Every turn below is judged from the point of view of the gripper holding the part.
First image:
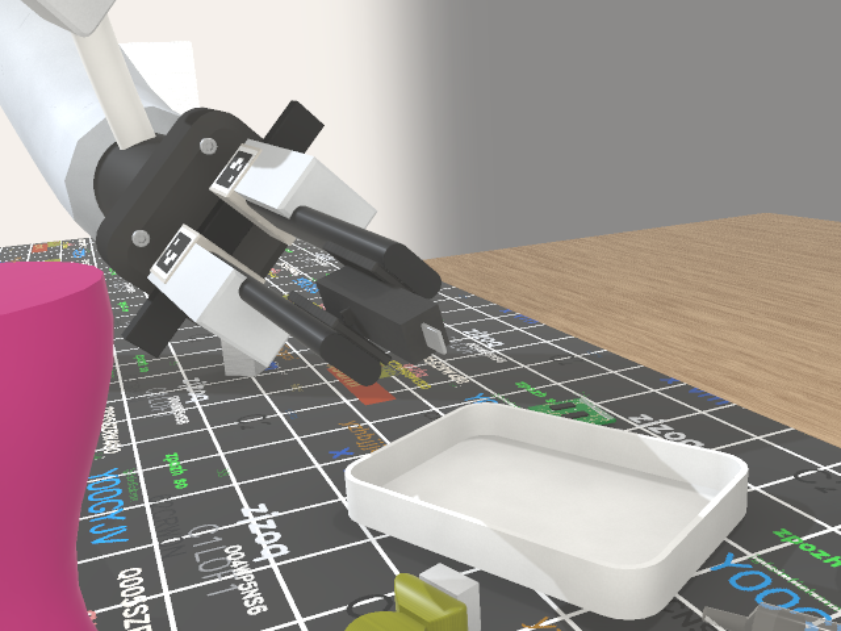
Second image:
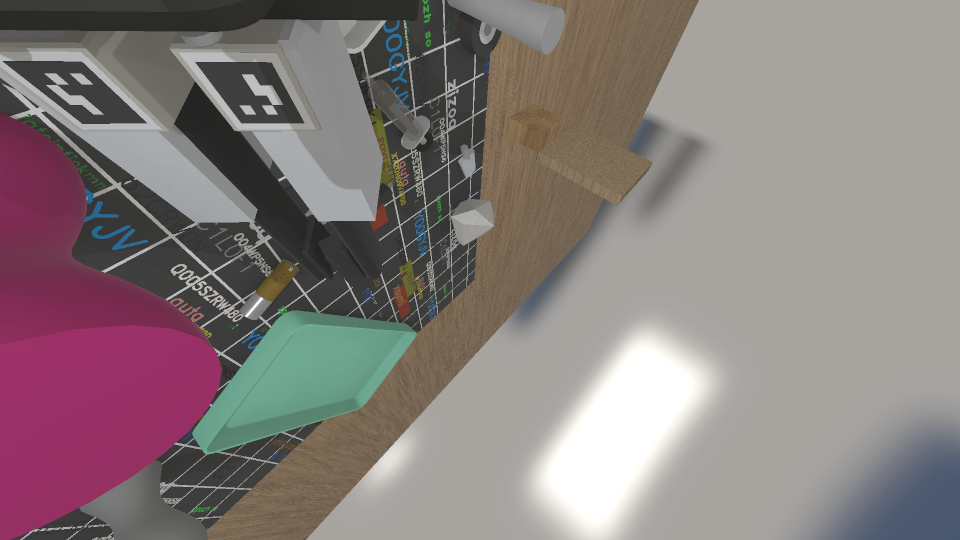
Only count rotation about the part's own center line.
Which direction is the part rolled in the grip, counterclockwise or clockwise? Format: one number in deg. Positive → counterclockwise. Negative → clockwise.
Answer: 31

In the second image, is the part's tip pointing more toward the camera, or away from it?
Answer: Away

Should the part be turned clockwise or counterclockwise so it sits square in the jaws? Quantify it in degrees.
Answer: 31 degrees clockwise
